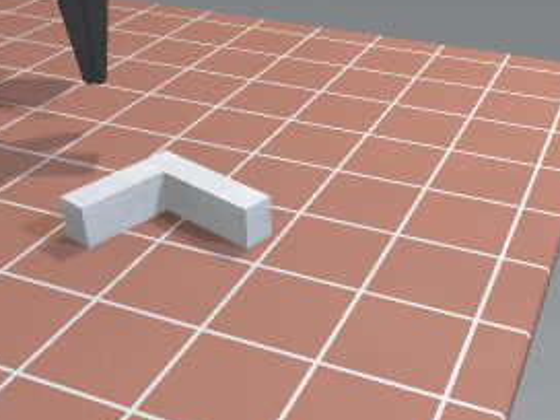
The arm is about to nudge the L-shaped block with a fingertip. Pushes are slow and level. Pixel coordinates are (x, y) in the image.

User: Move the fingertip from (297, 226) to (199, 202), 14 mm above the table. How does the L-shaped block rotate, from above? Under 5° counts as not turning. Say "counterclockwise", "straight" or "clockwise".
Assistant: straight
